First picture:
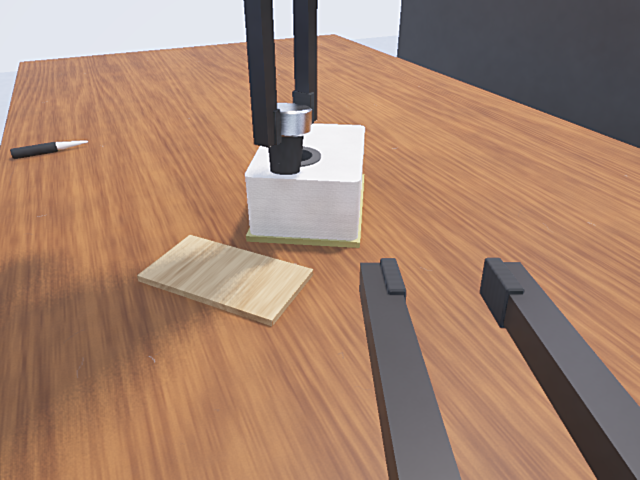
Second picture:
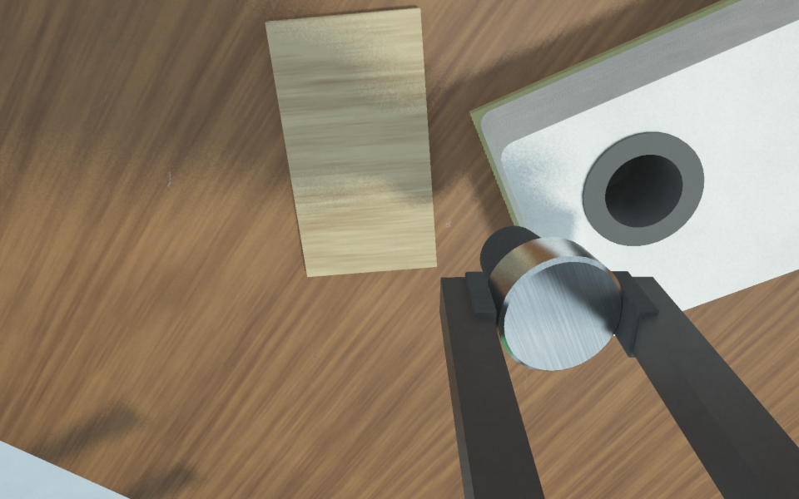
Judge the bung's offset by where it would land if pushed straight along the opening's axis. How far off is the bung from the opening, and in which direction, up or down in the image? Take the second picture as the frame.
16.5 mm down
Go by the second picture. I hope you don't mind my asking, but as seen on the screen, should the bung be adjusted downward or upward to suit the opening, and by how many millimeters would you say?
Upward, 16.5 mm
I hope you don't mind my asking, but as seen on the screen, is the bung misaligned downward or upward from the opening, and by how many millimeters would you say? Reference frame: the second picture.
Downward, 16.5 mm
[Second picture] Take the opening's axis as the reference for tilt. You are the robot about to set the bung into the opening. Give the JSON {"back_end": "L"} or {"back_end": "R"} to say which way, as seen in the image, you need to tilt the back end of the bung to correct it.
{"back_end": "L"}
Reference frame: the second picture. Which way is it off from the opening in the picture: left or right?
Left
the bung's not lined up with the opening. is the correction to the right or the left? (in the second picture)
to the right
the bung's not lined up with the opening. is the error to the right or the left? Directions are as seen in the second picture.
to the left
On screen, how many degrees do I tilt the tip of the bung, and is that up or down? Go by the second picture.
2°, up
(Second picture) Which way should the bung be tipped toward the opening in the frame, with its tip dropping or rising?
rising
